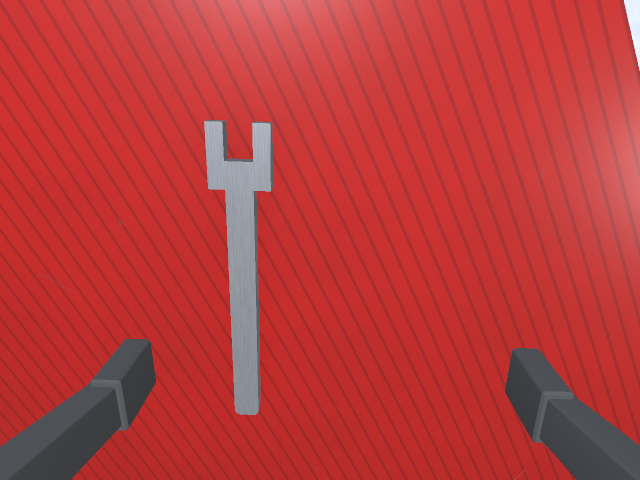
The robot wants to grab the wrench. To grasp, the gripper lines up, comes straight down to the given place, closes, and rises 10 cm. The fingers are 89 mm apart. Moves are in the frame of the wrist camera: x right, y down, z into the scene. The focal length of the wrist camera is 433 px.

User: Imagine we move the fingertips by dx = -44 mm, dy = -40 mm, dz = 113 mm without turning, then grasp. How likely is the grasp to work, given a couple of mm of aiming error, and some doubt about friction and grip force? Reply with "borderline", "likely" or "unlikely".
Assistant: likely

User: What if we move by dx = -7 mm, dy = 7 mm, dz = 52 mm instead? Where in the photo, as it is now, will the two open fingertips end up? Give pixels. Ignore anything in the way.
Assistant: [189, 342] and [428, 348]

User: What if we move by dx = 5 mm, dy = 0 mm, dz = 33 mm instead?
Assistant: [206, 333] and [478, 340]

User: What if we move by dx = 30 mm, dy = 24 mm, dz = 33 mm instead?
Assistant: [284, 404] and [557, 412]
